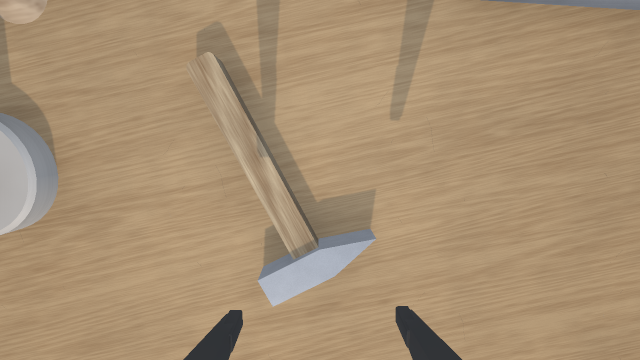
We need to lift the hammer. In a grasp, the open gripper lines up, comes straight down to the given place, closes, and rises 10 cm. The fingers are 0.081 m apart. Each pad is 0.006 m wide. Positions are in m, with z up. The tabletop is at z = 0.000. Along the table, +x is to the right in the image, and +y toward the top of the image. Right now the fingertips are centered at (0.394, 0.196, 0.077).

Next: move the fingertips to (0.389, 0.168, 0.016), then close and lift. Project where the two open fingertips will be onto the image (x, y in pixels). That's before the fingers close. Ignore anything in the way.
(257, 301) and (365, 299)

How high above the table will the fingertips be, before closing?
0.016 m

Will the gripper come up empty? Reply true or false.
true
